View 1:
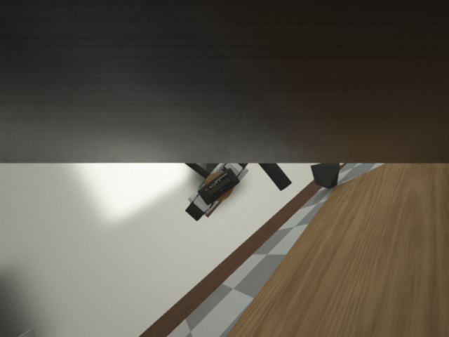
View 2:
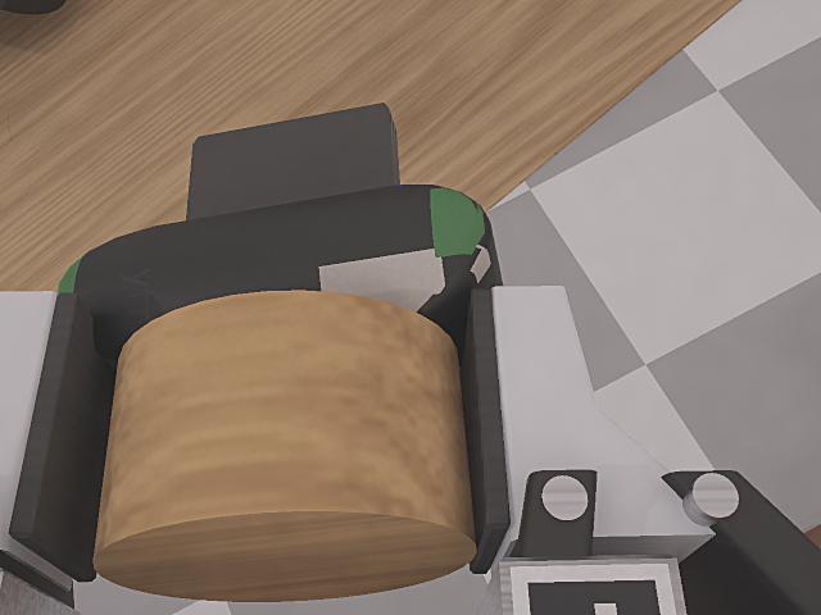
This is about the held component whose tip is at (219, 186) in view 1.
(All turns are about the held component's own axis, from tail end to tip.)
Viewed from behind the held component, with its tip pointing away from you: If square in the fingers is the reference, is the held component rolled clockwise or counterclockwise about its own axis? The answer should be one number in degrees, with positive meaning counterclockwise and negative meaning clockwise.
12

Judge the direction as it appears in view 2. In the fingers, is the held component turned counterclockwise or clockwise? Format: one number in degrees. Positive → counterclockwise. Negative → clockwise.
12

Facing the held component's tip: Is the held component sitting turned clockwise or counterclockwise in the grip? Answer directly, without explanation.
Clockwise

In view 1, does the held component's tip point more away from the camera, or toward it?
Toward

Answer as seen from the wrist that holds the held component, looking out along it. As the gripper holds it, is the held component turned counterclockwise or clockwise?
Counterclockwise
